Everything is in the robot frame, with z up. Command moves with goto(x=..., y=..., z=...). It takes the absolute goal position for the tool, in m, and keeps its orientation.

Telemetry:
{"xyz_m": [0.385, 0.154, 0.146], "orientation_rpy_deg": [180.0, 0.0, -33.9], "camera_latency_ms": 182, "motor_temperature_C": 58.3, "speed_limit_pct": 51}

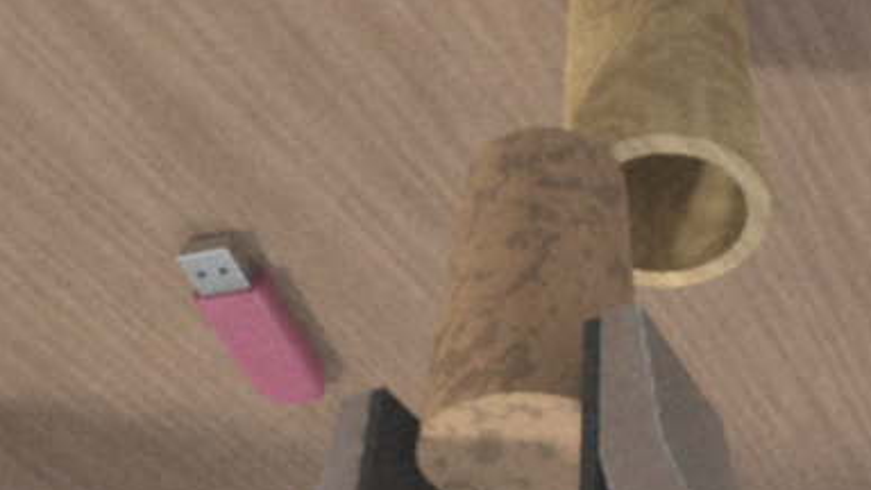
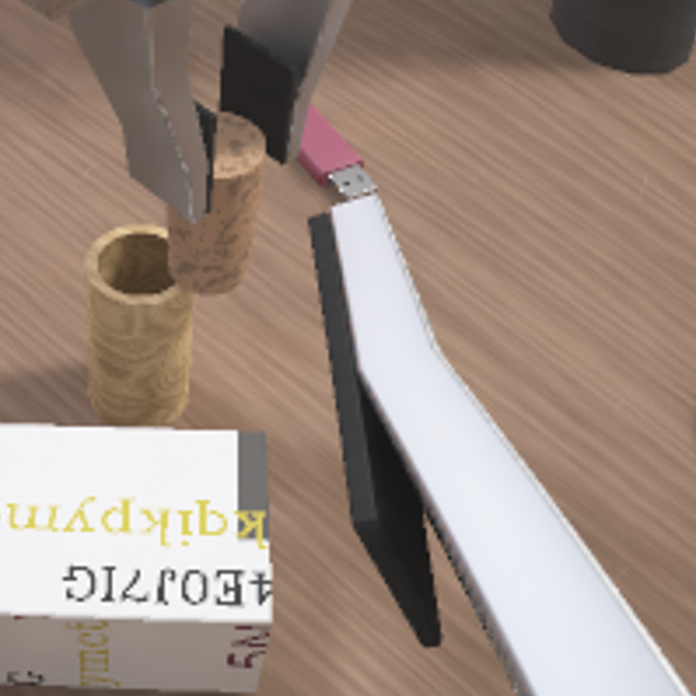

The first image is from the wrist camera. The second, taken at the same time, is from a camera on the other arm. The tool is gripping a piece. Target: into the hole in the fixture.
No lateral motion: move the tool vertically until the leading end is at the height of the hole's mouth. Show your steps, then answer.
Now at [0.385, 0.154, 0.146]
Move by [0.000, 0.000, -0.004]
x: 0.385 + 0.000 = 0.385
y: 0.154 + 0.000 = 0.154
z: 0.146 - 0.004 = 0.142
So: goto(x=0.385, y=0.154, z=0.142)
